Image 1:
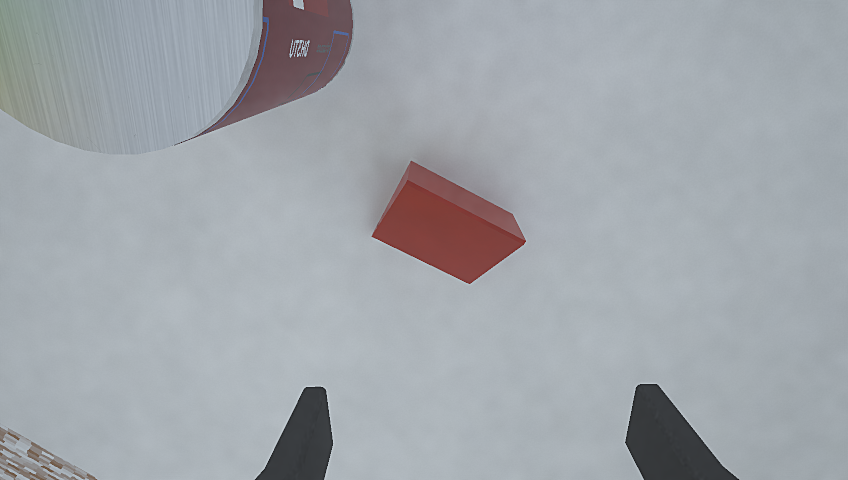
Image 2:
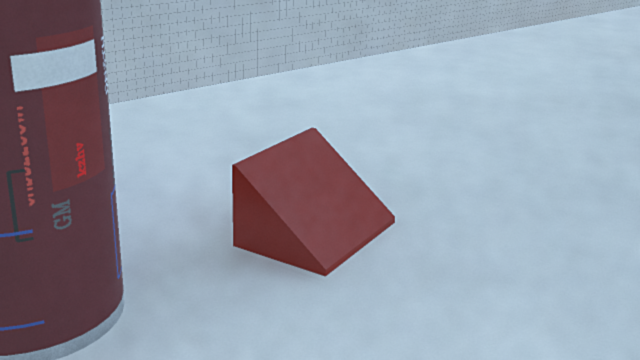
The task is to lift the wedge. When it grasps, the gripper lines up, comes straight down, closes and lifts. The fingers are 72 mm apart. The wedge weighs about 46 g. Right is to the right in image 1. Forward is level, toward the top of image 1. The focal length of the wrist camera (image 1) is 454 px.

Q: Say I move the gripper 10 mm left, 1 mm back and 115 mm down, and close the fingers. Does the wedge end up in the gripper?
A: No
